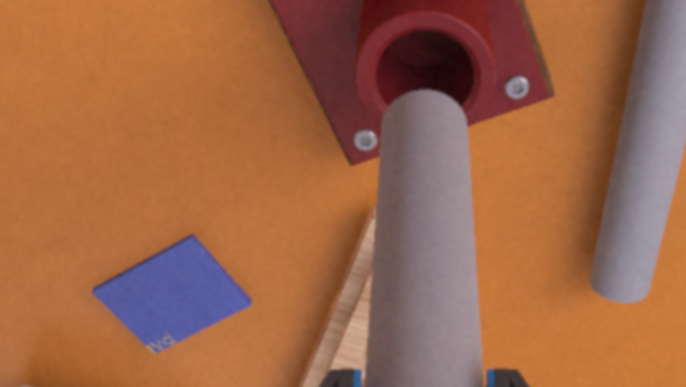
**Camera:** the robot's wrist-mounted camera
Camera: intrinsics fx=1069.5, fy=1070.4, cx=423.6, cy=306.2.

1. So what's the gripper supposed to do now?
It's lined up and straight, so slide it straight in.
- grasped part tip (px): (424, 129)
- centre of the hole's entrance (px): (424, 80)
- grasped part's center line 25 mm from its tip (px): (424, 210)
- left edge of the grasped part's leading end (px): (381, 129)
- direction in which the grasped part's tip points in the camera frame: [0.00, -0.62, 0.79]
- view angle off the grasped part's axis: 29 deg
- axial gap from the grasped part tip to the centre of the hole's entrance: 17 mm
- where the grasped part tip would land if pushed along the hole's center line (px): (424, 84)
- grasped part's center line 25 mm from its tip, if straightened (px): (424, 210)
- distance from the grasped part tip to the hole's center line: 1 mm
